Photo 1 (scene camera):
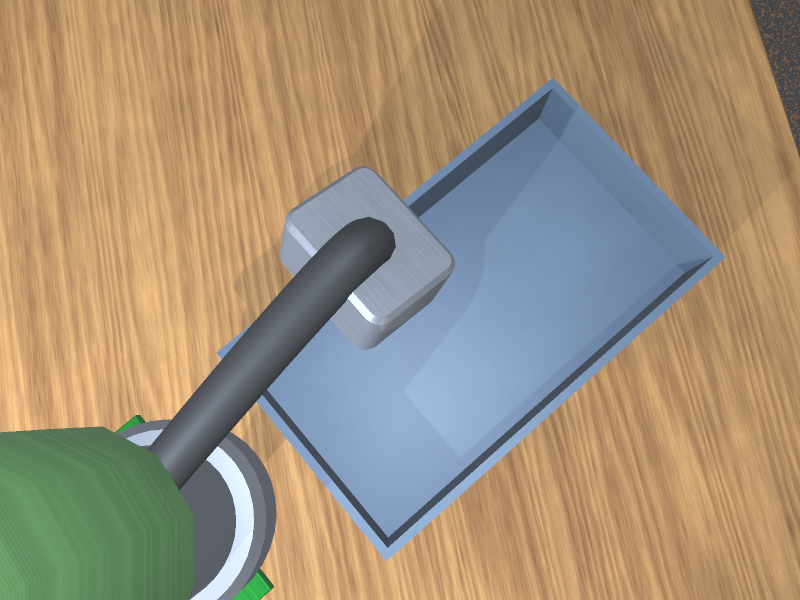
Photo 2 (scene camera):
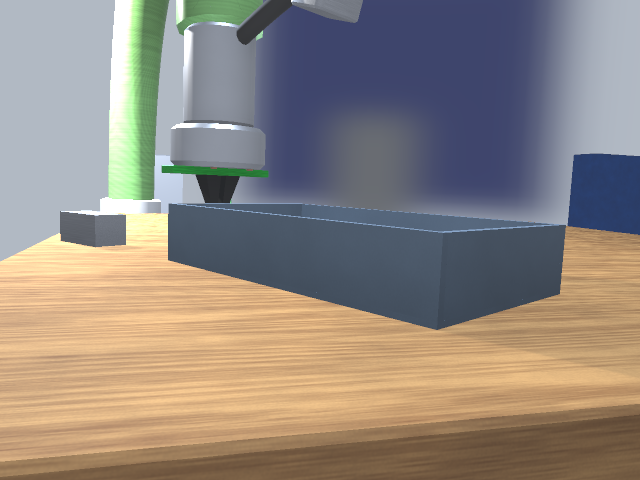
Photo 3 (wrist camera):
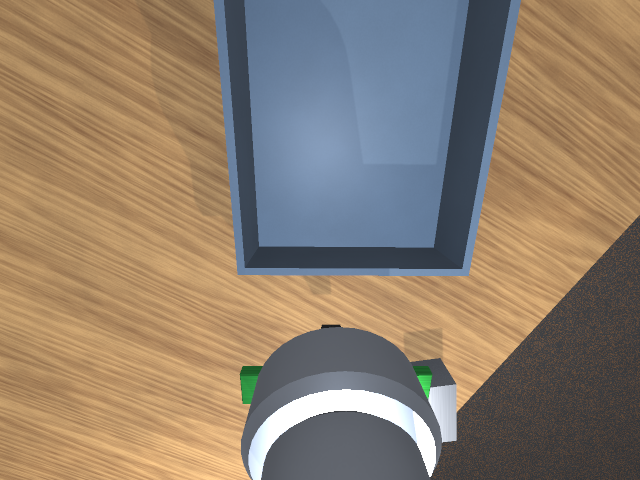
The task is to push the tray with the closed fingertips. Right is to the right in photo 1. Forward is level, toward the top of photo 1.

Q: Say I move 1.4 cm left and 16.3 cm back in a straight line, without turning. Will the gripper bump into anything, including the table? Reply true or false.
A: true
